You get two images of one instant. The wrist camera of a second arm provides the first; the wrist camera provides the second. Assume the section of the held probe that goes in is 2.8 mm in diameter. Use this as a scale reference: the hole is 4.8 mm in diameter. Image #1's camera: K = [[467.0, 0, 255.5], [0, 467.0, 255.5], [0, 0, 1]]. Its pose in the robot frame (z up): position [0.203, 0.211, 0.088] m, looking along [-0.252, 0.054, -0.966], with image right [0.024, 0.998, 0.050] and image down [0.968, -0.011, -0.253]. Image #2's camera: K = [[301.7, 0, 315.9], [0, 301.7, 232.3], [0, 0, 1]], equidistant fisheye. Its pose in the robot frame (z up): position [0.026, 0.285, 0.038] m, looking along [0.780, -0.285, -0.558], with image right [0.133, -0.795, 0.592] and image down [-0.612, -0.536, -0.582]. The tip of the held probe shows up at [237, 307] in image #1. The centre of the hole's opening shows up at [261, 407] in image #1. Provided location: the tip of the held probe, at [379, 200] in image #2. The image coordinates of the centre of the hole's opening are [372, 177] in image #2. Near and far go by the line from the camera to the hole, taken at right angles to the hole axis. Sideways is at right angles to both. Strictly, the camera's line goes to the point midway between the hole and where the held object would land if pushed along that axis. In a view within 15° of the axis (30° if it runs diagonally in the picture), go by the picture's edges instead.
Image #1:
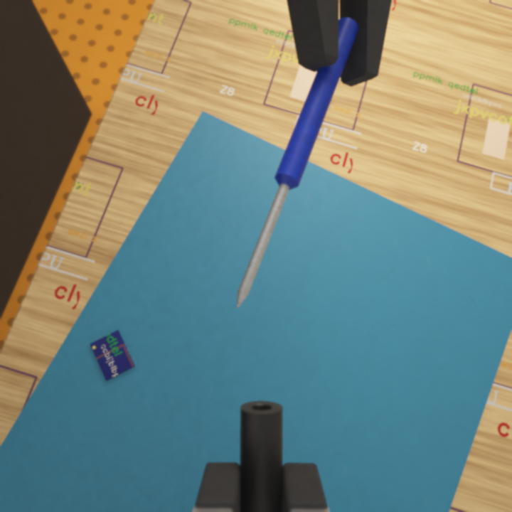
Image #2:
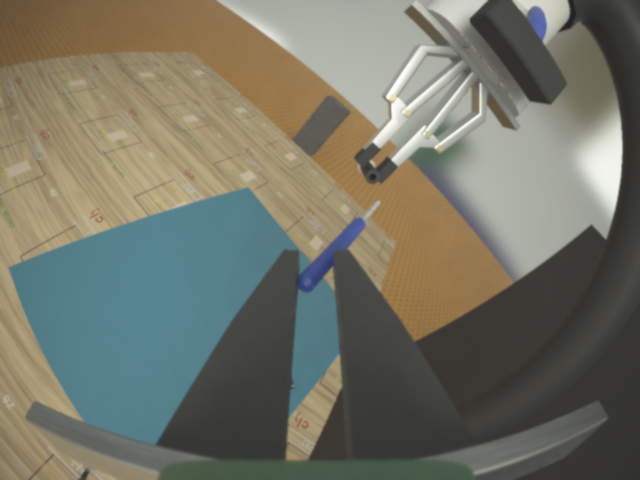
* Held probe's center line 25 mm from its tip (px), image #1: [270, 222]
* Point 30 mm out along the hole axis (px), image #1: [261, 281]
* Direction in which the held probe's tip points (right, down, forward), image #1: [-0.35, 0.89, -0.30]
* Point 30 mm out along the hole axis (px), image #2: [381, 191]
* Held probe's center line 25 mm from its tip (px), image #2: [367, 214]
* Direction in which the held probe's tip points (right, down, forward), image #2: [0.45, -0.40, 0.80]
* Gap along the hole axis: 23.0 mm
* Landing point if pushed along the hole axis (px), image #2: [373, 189]
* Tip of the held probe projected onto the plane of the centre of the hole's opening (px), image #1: [236, 399]

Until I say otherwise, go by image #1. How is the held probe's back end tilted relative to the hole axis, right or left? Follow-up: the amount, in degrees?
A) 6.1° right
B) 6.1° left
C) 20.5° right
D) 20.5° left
C

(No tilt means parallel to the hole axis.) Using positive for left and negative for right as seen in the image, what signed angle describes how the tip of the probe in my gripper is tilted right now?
20.5°

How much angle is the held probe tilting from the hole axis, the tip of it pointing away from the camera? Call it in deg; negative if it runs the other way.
-17.7

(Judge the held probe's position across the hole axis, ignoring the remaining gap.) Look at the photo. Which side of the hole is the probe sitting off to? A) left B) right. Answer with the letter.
A

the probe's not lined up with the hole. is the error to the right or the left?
to the left

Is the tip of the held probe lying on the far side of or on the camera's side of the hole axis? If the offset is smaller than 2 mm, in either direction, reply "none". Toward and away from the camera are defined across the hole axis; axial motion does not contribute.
Far side

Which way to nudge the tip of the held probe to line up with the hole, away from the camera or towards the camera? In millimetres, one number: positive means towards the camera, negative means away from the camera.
6.2
